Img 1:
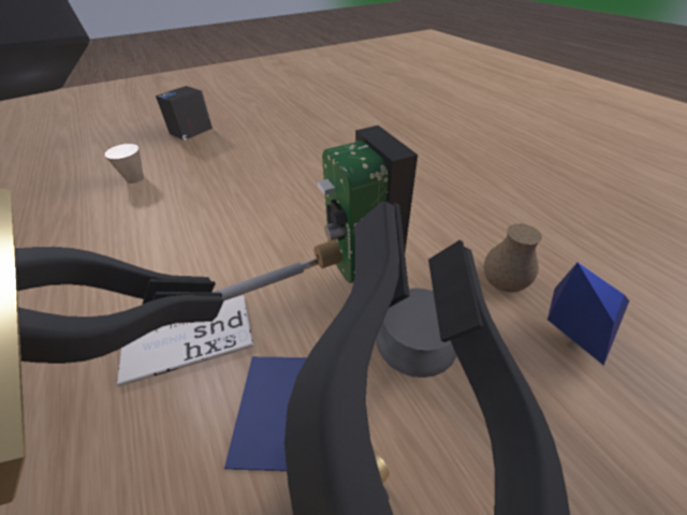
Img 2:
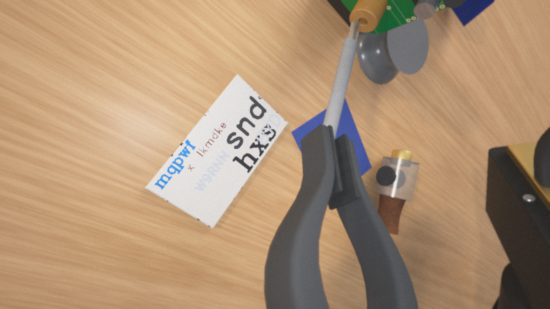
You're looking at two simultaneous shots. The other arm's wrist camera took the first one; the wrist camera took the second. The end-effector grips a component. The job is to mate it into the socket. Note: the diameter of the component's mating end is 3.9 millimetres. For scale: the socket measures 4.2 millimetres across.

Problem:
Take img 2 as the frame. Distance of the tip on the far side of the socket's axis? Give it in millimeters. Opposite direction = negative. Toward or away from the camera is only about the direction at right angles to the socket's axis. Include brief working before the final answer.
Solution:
Img 2: tip at [355, 24], socket at [362, 21]
Img 1: tip at [317, 261], socket at [318, 257]
Let g be the gap along the axis, d the offset away from img 2's camera, and s the offset to the right in img 2
s ≈ -2.4 mm
In img 2 it looks 2.1 mm out along the axis: 0.75 g + 0.66 d + 0.01 s = 2.1
In img 1 it looks 1.8 mm across the axis (down is positive): 0.96 d + 0.27 s = 1.8
Solving: g = 0.6 mm, d = 2.6 mm
=> 2.6
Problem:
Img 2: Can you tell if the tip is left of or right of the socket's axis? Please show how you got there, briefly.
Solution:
Tip at [355, 24], socket at [362, 21]
Gap along the axis ≈ 0.6 mm
Pushed straight in, it lands at [355, 23]
Its miss has a component of 5.3 px left
Scale that way ≈ 2.25 px/mm
Offset = 5.3 / 2.25 = 2.4 mm
=> Left
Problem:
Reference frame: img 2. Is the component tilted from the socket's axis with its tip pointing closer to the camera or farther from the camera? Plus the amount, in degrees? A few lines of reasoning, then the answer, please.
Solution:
Tip at [355, 24]
30 mm back along its center line: [341, 82]
If it were straight, that would be at [325, 78]
The difference has a component of 2.0 px closer to the camera
At about 1.24 px/mm, that's 2.0 / 1.24 = 1.6 mm
Its rear end leans asin(1.6 / 30) = 3° that way, so its tip points farther from the camera
=> 3 degrees farther
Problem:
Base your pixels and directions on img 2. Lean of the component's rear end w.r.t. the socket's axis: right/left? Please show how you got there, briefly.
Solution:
Tip at [355, 24]
30 mm back along its center line: [341, 82]
If it were straight, that would be at [325, 78]
The difference has a component of 15.7 px right
At about 2.35 px/mm, that's 15.7 / 2.35 = 6.7 mm
Its rear end leans asin(6.7 / 30) = 13° that way, so its tip points left
=> Right
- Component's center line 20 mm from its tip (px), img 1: [283, 273]
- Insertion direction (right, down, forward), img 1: [0.90, -0.31, 0.30]
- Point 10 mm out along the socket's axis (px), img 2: [352, 39]
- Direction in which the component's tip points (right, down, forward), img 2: [0.27, -0.94, 0.23]
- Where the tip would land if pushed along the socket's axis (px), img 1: [318, 261]
